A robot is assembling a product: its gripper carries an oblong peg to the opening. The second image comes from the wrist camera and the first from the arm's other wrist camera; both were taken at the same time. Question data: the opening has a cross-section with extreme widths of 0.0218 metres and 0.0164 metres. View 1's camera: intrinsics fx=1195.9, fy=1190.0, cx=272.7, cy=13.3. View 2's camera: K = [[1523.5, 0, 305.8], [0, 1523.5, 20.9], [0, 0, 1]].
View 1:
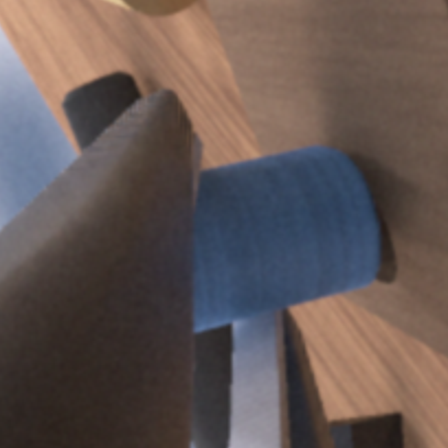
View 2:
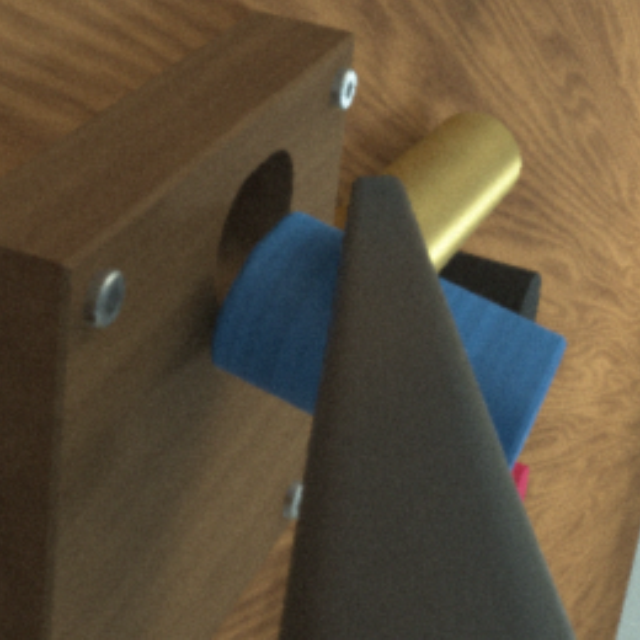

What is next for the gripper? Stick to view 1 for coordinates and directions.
Swing the oblong peg's rear end 11° toward the bottom of the picture and 4° away from the viewer, pivoting on its tip. Shift the oblong peg 0.7 mm toward the bottom of the picture and 7.3 mm away from the viewer. Then guide it straight in.
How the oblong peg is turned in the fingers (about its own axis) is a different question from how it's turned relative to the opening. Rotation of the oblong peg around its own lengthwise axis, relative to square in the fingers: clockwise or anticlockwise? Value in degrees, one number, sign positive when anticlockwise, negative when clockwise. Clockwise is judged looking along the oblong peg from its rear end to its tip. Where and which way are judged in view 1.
1
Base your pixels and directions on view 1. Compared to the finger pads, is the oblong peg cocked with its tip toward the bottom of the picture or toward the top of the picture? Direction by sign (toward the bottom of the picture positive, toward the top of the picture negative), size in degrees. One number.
18
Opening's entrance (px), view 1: (350, 216)
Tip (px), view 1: (343, 212)
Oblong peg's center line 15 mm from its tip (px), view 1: (218, 242)
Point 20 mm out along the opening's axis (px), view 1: (200, 286)
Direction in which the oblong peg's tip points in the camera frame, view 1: [0.93, -0.16, 0.34]
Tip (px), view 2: (254, 284)
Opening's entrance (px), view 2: (256, 228)
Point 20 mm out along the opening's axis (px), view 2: (426, 275)
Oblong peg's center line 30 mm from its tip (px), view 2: (510, 411)
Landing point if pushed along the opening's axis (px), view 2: (228, 277)
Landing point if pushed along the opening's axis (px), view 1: (365, 202)
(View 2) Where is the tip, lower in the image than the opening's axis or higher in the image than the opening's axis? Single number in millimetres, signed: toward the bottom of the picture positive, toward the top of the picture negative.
5.9
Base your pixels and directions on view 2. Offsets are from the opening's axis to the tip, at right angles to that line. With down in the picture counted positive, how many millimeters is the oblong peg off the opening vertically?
5.9 mm
